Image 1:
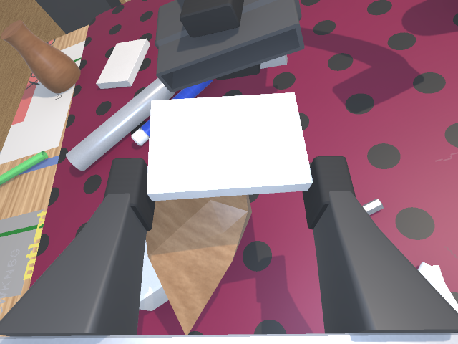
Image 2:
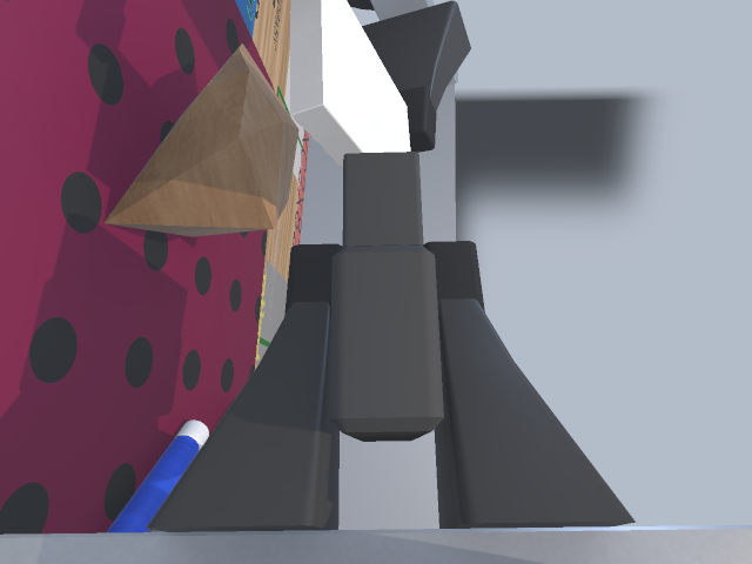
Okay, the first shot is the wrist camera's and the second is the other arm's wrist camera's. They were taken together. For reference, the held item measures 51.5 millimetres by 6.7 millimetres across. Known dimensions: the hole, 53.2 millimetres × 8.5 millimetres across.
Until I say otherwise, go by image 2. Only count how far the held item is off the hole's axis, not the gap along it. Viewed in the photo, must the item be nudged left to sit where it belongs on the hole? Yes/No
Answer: No
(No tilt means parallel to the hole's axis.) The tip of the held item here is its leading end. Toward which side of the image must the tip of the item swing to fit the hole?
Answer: Left
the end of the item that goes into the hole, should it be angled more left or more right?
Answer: left
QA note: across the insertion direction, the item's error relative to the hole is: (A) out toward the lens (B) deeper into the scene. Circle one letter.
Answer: B
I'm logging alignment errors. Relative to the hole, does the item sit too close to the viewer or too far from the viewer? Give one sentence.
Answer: It sits too far from the viewer.
